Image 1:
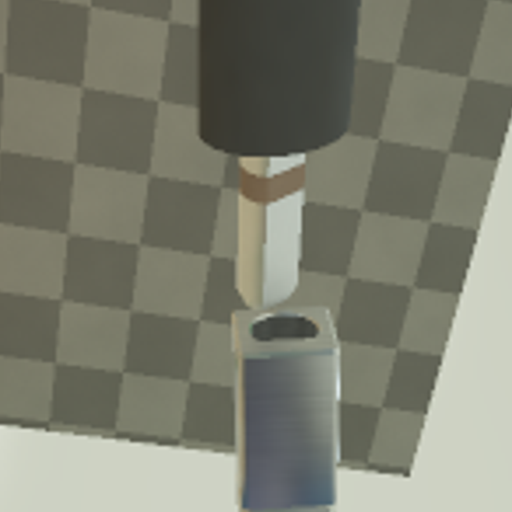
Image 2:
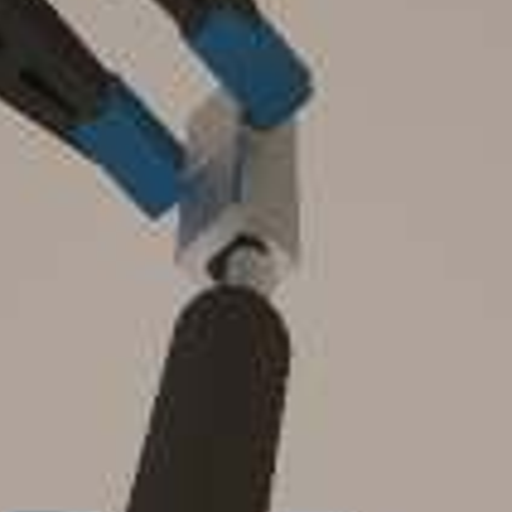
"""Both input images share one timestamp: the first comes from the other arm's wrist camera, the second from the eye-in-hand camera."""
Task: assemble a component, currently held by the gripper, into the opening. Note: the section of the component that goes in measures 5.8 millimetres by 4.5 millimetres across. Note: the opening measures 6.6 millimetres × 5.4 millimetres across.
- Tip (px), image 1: (266, 299)
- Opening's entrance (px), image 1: (284, 328)
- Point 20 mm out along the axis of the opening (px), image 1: (283, 122)
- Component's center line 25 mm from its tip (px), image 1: (279, 30)
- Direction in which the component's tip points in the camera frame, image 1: [-0.05, 0.75, 0.65]
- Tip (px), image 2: (248, 267)
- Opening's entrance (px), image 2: (237, 262)
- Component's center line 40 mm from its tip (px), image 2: (201, 495)
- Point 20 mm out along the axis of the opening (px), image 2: (234, 365)
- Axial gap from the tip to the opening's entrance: 0.3 cm
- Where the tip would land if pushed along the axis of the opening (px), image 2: (248, 252)
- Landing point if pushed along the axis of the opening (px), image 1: (267, 329)
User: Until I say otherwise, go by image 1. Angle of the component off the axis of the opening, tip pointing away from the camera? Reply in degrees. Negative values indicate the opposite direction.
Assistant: 4.0
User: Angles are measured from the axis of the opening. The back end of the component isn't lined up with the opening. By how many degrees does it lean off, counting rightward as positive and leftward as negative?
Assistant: +3.1°
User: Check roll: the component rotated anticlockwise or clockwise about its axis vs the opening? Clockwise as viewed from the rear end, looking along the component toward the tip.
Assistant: Anticlockwise
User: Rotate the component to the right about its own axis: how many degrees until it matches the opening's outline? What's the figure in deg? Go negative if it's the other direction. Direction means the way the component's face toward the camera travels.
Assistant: -41.7
